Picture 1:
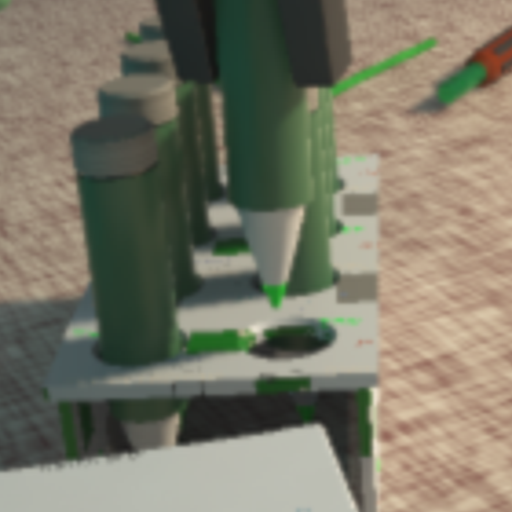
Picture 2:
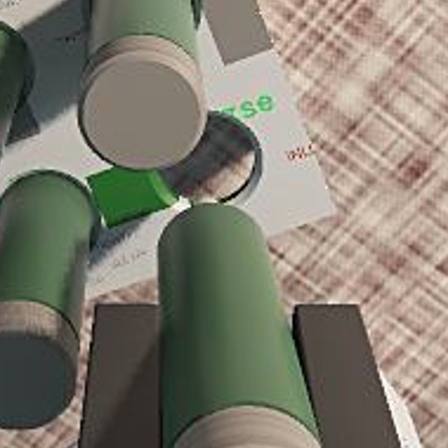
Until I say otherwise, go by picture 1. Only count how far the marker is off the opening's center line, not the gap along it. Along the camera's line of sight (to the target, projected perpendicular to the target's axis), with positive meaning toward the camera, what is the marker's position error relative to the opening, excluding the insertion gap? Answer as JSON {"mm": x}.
{"mm": 2.4}

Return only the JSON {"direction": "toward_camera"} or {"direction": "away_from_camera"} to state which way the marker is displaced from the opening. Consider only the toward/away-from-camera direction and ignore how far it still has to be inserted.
{"direction": "toward_camera"}

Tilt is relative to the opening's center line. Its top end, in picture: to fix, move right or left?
left

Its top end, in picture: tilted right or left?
right

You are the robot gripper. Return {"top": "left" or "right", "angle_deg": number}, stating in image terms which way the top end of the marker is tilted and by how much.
{"top": "right", "angle_deg": 2}

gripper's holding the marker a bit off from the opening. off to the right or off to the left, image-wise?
to the left

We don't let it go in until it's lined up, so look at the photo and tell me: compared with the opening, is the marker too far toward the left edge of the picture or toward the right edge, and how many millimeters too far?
Toward the left edge, 2.1 mm

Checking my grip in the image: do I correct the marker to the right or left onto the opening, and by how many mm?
Right, 2.1 mm

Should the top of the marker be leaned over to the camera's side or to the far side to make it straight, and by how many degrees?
To the camera's side, 4 degrees.

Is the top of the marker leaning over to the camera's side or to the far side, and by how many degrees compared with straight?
To the far side, 4 degrees.

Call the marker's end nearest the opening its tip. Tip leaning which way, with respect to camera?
Toward the camera.
